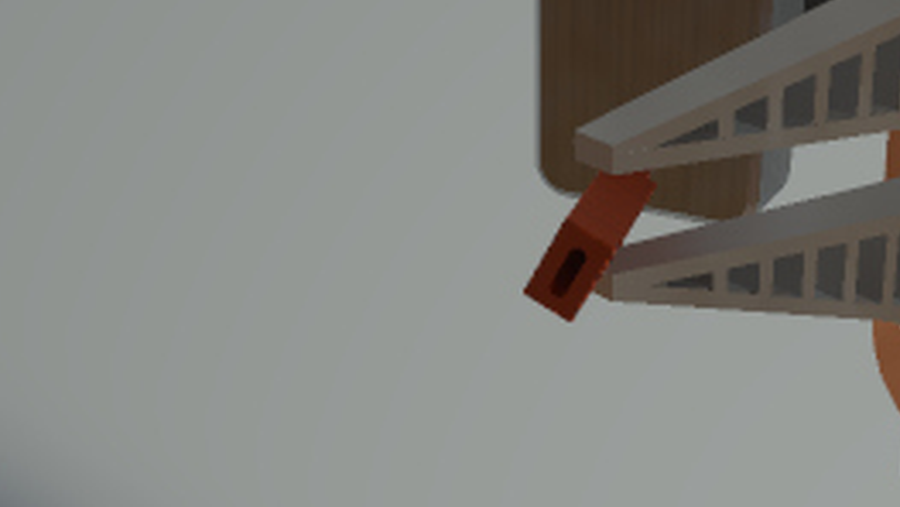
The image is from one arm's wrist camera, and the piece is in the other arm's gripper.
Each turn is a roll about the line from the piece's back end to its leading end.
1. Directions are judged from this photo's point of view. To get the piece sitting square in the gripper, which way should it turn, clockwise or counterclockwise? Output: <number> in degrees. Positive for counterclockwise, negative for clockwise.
28
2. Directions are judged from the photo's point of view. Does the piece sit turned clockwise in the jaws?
yes
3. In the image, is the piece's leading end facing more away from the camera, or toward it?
toward
